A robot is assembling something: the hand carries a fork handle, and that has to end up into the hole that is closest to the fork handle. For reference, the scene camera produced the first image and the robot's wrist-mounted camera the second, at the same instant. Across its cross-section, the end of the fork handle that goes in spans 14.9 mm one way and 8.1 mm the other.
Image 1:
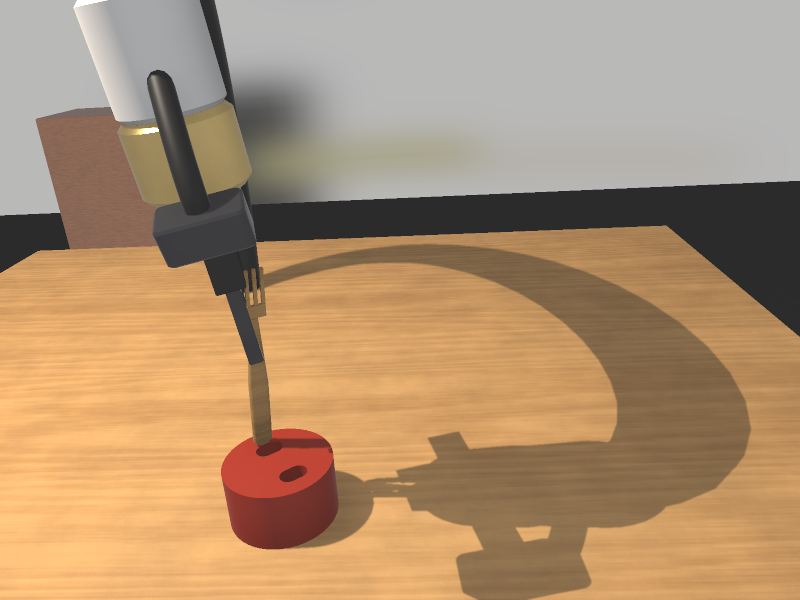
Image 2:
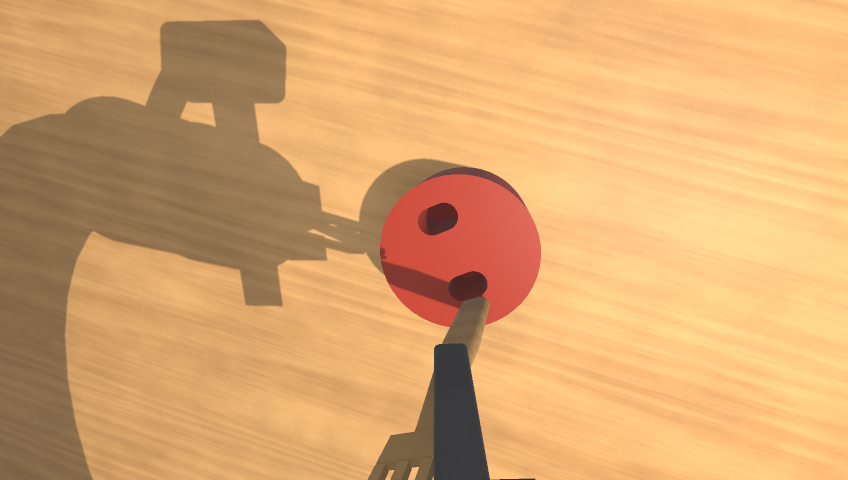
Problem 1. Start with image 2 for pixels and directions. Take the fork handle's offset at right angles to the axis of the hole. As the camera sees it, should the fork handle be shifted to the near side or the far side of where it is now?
the near side

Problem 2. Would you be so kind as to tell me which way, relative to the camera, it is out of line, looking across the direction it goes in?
Away from the camera
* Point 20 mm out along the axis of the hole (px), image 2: (465, 302)
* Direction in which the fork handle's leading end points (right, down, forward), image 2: [0.23, -0.10, 0.97]

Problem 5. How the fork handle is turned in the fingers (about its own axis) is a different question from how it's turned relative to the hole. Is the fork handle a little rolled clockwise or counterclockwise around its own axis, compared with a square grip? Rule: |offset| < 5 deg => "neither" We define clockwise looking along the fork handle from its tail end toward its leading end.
Counterclockwise
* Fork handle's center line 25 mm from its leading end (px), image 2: (470, 317)
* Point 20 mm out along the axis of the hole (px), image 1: (266, 427)
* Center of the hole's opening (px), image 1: (269, 448)
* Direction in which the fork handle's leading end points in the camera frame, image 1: [-0.05, 0.85, 0.52]
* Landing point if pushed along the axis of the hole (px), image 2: (475, 303)

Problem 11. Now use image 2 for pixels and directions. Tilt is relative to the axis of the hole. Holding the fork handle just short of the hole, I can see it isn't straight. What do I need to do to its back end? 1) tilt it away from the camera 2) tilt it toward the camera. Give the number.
1
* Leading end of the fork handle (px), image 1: (263, 442)
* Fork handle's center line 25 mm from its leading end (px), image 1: (261, 418)
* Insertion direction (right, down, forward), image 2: [0.16, -0.26, 0.95]
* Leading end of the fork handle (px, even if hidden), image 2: (475, 303)

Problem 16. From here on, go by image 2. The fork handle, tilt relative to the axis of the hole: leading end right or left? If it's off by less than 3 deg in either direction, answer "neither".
Right

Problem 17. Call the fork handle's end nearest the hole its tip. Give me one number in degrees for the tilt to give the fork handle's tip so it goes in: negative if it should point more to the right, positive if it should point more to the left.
+4.7°
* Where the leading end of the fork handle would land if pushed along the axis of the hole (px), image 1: (263, 442)
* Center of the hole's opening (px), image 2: (467, 286)

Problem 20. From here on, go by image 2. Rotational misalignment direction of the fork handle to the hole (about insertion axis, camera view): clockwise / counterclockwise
clockwise

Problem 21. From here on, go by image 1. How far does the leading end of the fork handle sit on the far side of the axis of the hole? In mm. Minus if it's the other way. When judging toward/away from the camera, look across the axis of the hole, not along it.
9.7

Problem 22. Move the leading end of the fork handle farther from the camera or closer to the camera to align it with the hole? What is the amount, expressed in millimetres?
9.7 mm closer
